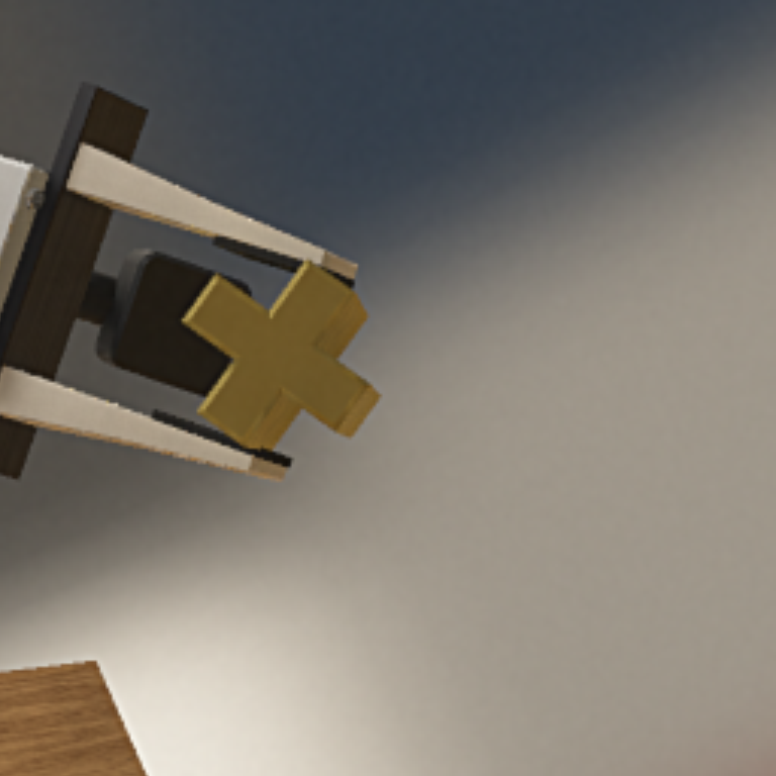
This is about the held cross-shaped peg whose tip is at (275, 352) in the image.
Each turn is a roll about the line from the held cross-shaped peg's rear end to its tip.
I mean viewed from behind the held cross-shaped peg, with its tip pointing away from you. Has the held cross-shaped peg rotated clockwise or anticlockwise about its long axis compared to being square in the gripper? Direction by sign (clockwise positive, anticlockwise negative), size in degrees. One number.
-16
